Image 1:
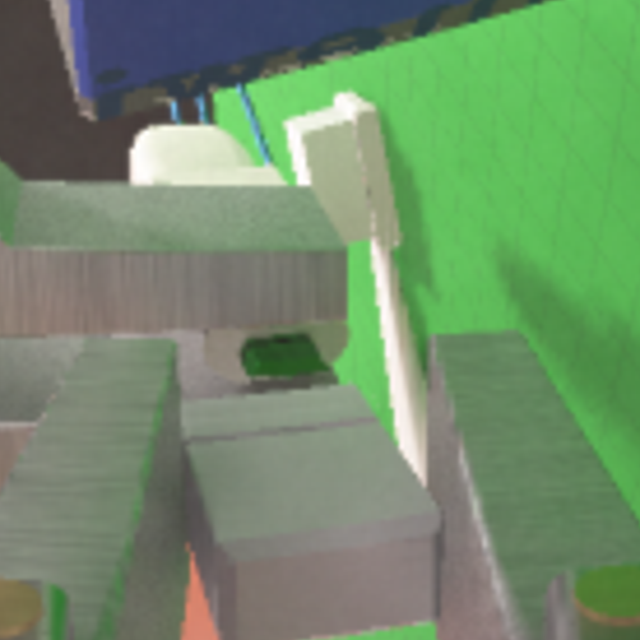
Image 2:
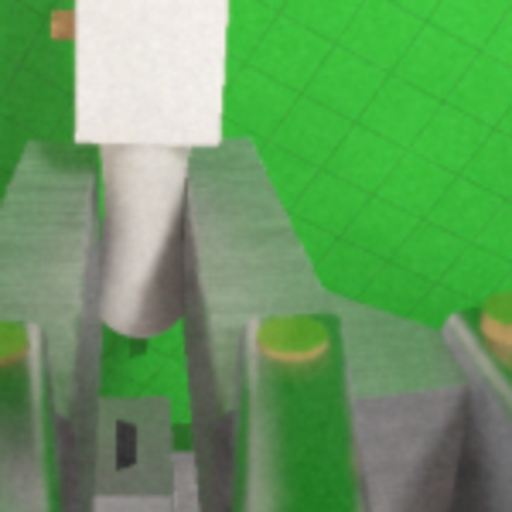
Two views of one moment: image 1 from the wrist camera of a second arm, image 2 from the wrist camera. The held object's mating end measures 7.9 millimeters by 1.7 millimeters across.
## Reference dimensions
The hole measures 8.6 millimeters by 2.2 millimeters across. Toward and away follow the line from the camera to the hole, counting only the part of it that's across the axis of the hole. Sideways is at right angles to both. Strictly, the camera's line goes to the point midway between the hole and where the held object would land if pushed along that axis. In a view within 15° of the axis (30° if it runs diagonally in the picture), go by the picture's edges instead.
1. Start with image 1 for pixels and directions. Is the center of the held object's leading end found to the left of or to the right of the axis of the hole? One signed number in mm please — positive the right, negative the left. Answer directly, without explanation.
5.0

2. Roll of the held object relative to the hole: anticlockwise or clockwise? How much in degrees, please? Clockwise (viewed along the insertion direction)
0 deg

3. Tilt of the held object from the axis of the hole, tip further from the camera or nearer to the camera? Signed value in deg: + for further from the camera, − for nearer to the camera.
2

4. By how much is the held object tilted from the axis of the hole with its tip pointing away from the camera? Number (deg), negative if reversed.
2
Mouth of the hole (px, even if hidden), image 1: (266, 443)
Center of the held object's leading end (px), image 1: (289, 367)
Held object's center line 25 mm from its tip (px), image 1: (240, 271)
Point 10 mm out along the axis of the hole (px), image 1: (245, 396)
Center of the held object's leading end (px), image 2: (138, 336)
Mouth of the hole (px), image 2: (125, 444)
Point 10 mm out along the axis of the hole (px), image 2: (123, 378)
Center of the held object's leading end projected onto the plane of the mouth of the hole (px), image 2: (140, 416)
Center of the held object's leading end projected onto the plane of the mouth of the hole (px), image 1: (320, 421)

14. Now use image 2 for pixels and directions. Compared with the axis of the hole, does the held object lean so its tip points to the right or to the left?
Left

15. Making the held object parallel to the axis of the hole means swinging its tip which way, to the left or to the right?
Right
